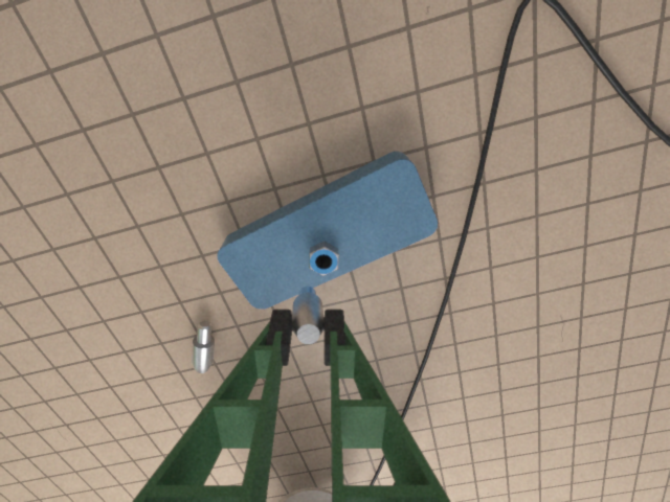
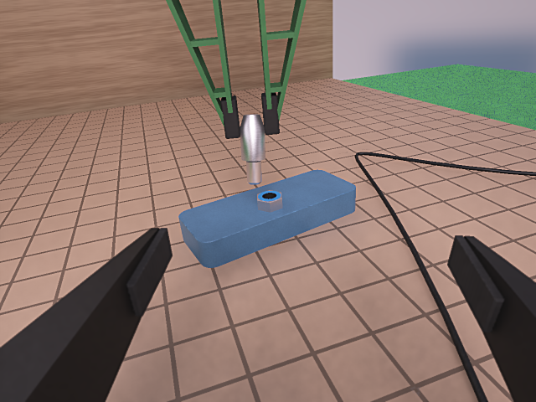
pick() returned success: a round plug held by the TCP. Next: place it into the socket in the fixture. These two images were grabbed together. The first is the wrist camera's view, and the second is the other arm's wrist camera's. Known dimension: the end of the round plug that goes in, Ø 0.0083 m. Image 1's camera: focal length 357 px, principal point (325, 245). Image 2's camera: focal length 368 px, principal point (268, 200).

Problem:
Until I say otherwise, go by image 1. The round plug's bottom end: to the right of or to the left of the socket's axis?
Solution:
left
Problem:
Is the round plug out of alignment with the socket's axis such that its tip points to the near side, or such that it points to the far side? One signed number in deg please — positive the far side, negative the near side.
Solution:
10
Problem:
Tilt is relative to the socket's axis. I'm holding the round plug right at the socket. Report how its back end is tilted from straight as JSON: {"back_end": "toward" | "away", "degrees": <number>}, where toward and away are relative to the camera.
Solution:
{"back_end": "toward", "degrees": 10}
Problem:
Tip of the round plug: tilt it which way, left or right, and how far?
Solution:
3° to the right
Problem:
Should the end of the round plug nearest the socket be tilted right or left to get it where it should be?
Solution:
right
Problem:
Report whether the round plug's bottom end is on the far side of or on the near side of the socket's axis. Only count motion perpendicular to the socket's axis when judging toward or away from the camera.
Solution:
far side
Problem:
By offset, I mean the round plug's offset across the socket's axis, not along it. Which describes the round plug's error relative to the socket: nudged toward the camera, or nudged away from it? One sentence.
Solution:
It's nudged away from the camera.
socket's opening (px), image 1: (323, 261)
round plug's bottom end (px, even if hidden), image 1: (307, 292)
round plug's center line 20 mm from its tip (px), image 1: (307, 312)
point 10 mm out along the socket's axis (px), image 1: (323, 272)
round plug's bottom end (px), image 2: (254, 183)
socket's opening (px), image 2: (269, 195)
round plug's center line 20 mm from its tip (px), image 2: (253, 148)
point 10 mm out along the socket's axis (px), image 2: (268, 180)
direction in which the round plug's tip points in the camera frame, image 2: [0.03, 0.96, 0.29]
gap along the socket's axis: 0.013 m
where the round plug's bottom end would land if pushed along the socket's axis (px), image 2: (256, 204)
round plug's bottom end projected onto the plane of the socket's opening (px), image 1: (308, 278)
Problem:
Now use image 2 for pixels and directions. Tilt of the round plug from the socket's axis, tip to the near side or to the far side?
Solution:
near side
